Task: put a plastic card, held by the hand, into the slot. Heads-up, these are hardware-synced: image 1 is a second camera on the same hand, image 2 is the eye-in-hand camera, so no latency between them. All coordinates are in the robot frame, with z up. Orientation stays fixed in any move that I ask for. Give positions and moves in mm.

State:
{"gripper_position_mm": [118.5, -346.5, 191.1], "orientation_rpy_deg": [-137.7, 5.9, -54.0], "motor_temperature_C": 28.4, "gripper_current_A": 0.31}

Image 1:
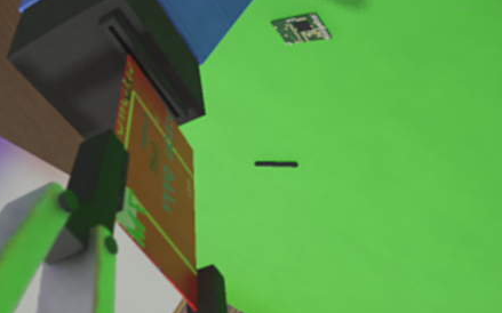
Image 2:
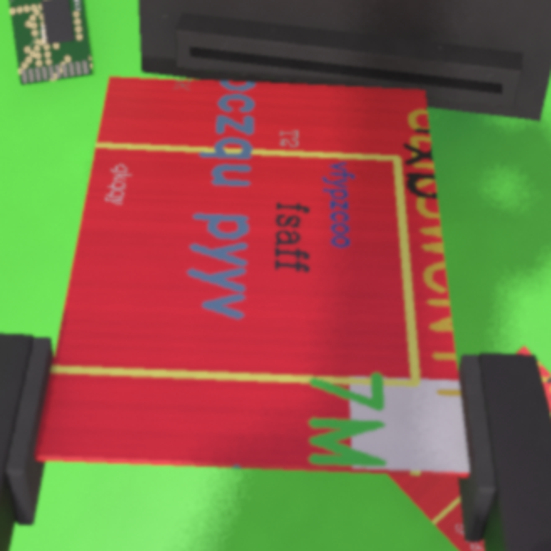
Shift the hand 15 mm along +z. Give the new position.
[118.5, -346.5, 206.1]
